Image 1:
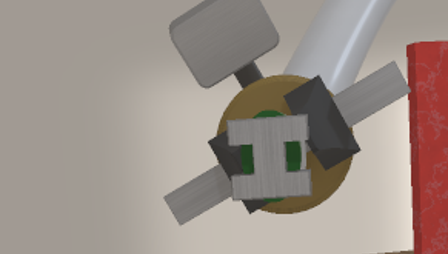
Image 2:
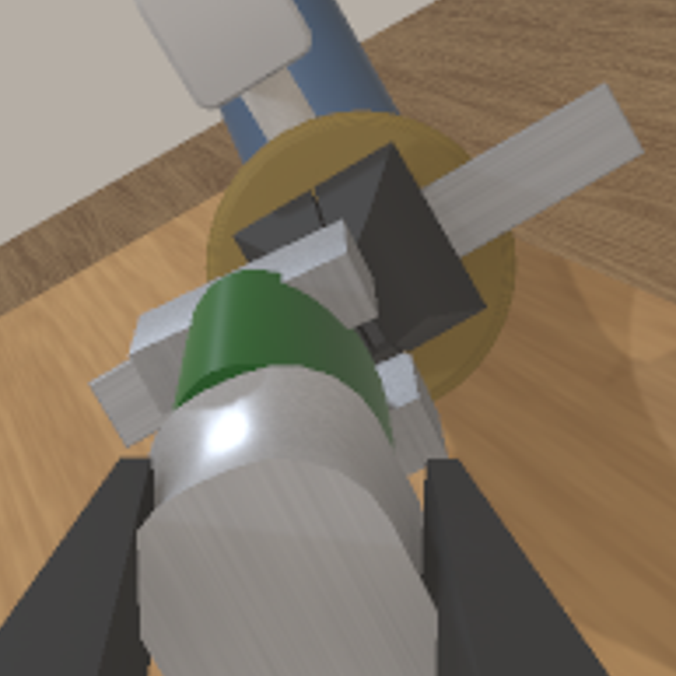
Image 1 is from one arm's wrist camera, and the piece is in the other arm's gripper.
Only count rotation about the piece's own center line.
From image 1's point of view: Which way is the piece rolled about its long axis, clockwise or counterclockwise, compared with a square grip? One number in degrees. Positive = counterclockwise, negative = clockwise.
-26
